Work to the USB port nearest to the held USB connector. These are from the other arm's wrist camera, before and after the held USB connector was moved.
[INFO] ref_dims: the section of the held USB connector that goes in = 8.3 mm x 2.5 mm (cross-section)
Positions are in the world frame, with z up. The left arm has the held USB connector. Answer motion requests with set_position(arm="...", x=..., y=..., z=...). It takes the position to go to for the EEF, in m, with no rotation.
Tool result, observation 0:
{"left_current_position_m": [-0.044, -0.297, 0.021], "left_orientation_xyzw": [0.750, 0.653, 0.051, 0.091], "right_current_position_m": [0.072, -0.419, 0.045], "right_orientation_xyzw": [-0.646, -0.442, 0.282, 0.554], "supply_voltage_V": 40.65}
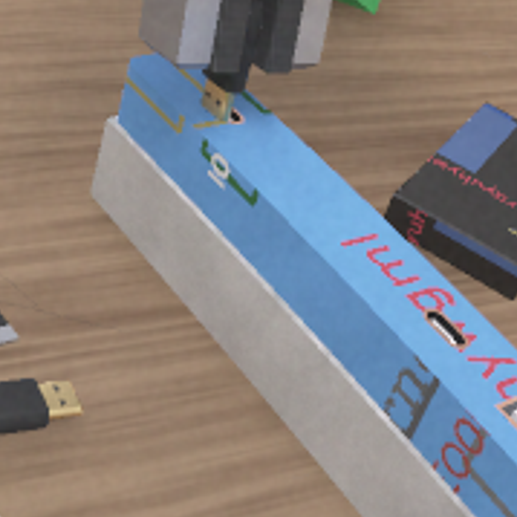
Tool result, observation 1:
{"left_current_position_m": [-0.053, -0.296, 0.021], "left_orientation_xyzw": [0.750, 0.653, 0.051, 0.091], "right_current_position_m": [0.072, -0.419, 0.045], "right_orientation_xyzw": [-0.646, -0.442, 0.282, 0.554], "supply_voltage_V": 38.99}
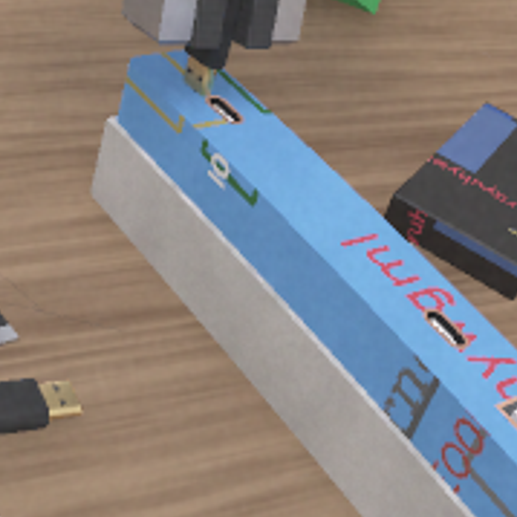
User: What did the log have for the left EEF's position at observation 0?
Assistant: [-0.044, -0.297, 0.021]
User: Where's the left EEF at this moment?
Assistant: [-0.053, -0.296, 0.021]
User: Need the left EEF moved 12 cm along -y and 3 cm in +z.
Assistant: set_position(arm="left", x=-0.053, y=-0.416, z=0.051)
